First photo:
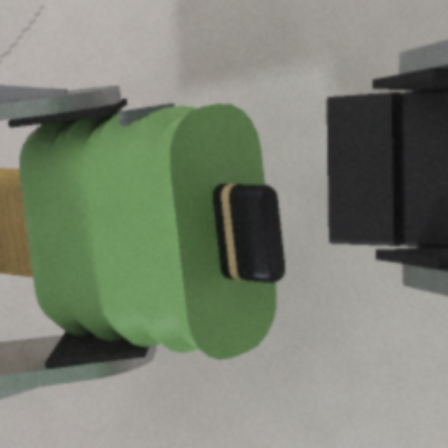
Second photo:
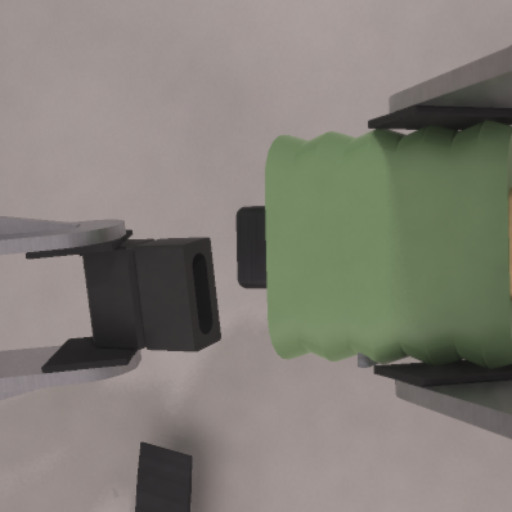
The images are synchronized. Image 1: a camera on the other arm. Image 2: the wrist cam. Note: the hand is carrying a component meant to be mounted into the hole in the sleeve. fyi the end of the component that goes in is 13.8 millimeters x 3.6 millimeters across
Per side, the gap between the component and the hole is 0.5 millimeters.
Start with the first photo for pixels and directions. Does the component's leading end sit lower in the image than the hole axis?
yes
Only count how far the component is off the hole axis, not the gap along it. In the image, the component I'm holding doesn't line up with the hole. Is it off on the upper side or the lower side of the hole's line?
lower
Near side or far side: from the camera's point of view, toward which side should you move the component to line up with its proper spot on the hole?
Far side
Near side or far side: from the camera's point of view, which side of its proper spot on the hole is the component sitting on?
Near side
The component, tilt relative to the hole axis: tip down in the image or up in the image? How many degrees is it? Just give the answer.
1° down
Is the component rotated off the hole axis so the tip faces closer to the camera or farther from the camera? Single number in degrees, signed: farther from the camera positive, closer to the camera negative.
-1
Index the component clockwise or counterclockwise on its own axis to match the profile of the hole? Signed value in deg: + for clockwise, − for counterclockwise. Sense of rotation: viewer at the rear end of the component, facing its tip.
-8
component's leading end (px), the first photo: (273, 234)
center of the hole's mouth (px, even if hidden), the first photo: (349, 169)
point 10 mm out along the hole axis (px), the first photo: (292, 170)
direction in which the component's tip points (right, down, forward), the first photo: [0.70, 0.00, -0.72]
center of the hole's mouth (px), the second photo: (202, 293)
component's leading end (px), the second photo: (241, 247)
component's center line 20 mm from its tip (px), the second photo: (351, 246)
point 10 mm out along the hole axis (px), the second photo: (251, 293)
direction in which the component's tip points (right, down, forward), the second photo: [-0.89, 0.01, 0.46]
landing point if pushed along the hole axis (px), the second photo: (187, 248)
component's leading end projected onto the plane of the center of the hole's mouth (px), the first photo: (335, 236)
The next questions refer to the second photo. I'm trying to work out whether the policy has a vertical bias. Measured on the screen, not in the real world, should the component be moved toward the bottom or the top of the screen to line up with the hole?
Bottom
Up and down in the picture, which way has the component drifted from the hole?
Up
